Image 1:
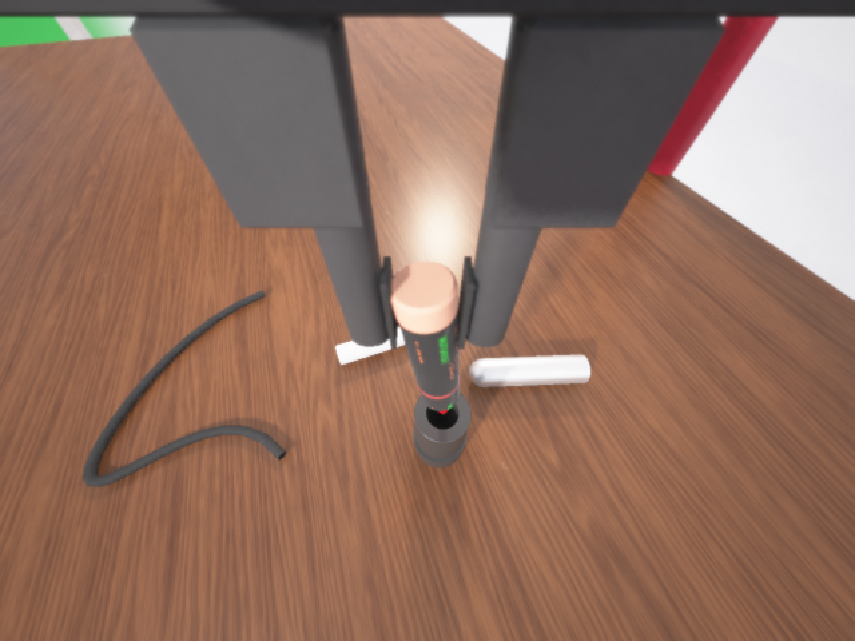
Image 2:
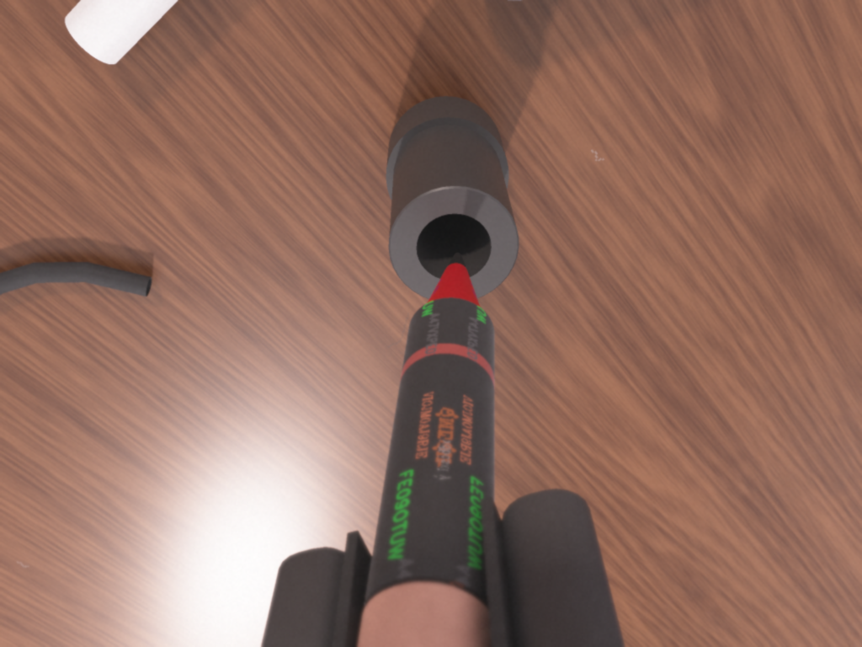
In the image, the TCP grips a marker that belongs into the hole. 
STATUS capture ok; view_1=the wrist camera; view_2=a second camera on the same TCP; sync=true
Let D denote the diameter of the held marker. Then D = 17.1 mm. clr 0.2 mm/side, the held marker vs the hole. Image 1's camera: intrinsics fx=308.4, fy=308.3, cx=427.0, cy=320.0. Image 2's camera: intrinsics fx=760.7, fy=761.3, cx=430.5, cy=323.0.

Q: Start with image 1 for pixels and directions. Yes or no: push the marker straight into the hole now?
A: No. Tilt the marker's rear end 5° right, pivoting on its leading end. Move the marker 0.6 mm left and 0.8 mm farther from the camera. Then slide it straight in.
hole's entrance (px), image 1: (442, 412)
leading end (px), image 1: (443, 413)
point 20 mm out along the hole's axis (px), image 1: (444, 399)
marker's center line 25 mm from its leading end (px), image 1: (441, 396)
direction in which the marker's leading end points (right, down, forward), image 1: [0.09, 0.55, 0.83]
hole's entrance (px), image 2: (453, 248)
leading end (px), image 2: (457, 255)
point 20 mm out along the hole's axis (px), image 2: (457, 291)
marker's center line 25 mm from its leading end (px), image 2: (452, 317)
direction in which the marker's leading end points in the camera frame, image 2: [0.07, -0.57, 0.82]
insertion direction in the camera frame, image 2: [-0.02, -0.54, 0.84]
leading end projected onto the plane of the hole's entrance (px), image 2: (457, 250)
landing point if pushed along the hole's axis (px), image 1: (443, 414)
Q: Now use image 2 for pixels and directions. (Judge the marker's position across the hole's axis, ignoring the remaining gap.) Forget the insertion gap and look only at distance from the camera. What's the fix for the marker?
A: Move it toward the camera.
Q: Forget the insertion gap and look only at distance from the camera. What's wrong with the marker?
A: Too far from the camera.
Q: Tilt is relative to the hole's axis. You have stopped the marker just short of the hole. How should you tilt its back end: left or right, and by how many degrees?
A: Right, 5°
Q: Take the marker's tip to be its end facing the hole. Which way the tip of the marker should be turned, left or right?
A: It should be turned to the left.
